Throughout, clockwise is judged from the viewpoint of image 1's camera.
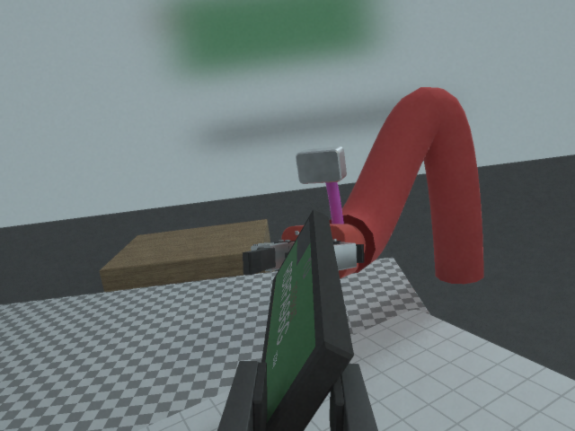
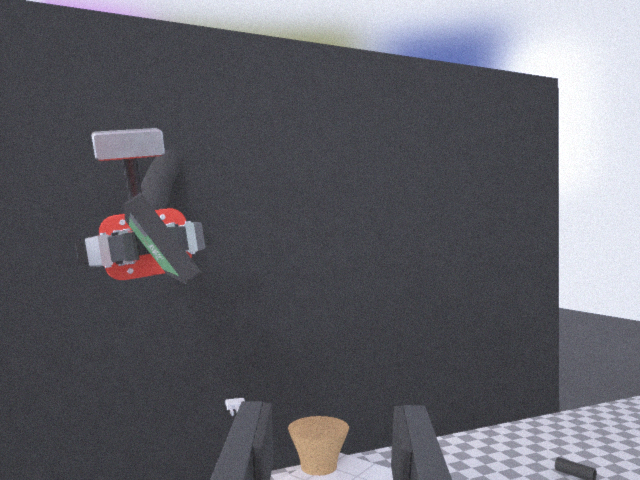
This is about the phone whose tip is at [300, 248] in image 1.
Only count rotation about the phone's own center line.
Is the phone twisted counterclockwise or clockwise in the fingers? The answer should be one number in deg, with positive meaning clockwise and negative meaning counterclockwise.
27
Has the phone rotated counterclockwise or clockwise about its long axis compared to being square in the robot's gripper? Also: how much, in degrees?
clockwise, 27°
